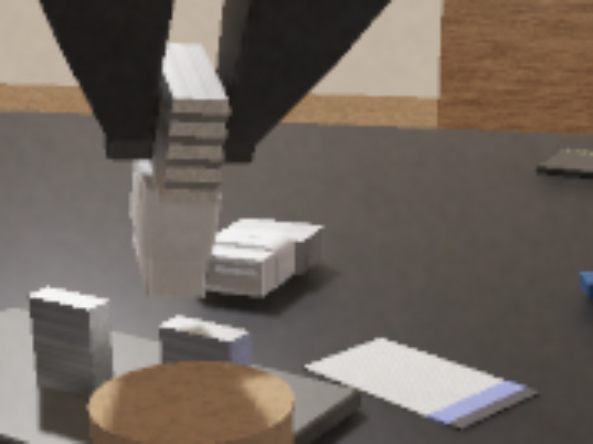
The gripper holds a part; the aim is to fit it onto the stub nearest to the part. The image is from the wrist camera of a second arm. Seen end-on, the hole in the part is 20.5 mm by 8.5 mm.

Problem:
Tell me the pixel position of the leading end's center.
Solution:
[166, 268]

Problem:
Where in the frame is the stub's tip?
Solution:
[203, 328]

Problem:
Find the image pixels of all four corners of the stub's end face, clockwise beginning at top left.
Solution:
[159, 325], [178, 315], [249, 331], [230, 341]

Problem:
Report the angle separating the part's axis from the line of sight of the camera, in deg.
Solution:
59.4

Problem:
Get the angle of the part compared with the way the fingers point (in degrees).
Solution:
8.7

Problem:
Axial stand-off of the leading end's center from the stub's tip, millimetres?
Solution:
11.7 mm

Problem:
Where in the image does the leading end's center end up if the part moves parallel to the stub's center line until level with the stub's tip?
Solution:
[169, 318]

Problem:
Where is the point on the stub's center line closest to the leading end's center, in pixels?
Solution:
[201, 276]

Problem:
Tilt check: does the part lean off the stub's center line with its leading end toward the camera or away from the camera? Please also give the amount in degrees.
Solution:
13.5° away

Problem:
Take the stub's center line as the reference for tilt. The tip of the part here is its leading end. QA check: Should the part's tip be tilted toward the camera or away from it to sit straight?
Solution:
The tip should be tilted 13.5° toward the camera.

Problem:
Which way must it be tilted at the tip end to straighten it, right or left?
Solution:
right

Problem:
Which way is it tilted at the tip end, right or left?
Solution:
left

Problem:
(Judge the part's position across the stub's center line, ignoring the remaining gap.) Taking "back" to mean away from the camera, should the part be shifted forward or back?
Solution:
forward

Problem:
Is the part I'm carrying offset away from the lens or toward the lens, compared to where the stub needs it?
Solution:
It's offset away from the lens.

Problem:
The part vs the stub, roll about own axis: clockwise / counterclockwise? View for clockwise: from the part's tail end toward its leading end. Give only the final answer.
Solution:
Clockwise

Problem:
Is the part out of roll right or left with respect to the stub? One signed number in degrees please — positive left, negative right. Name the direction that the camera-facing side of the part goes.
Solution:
42.8

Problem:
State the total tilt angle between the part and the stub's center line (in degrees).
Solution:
15.6
